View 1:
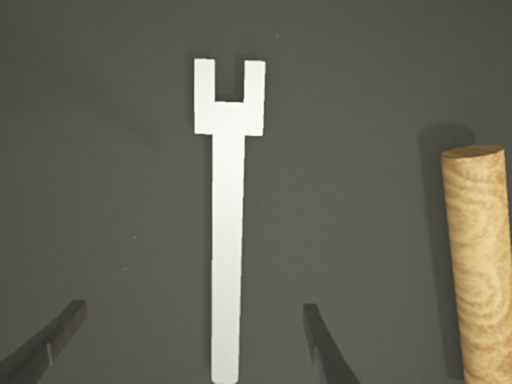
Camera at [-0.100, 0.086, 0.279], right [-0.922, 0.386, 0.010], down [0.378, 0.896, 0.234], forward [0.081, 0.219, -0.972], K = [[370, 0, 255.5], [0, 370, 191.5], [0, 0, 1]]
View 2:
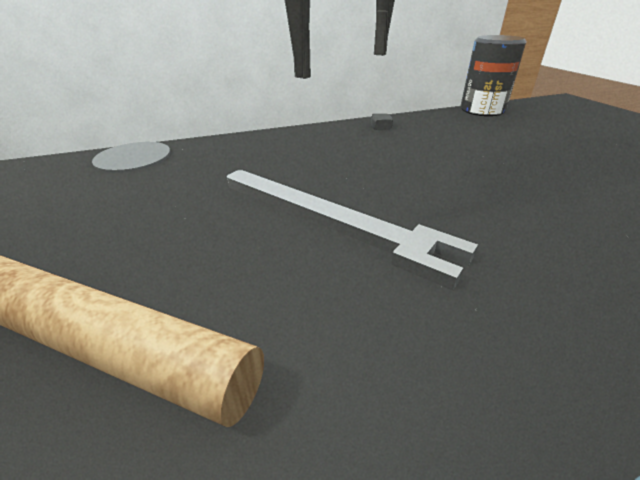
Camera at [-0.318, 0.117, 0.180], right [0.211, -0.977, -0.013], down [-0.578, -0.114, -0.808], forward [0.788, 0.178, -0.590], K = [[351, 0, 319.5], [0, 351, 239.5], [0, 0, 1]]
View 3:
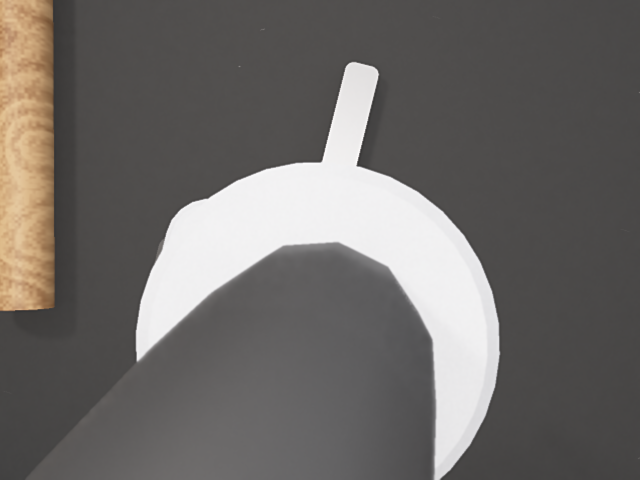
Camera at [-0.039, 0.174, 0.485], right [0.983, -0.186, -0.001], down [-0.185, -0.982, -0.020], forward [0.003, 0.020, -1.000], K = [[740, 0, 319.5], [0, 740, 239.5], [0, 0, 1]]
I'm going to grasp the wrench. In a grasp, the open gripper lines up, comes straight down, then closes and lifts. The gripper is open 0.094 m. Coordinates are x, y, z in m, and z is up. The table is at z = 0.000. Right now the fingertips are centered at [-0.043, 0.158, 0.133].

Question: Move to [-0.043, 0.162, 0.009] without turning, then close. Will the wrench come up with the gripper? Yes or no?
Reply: Yes
